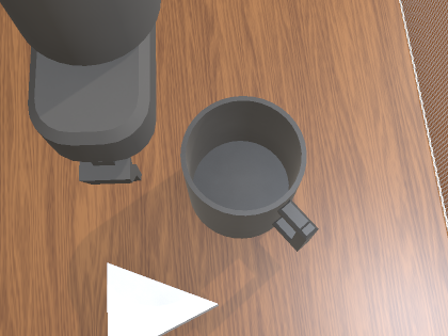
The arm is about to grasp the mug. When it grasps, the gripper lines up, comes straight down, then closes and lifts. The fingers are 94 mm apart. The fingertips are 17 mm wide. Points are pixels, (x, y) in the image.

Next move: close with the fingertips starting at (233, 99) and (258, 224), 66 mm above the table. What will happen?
It's held firmly, and lifts cleanly.
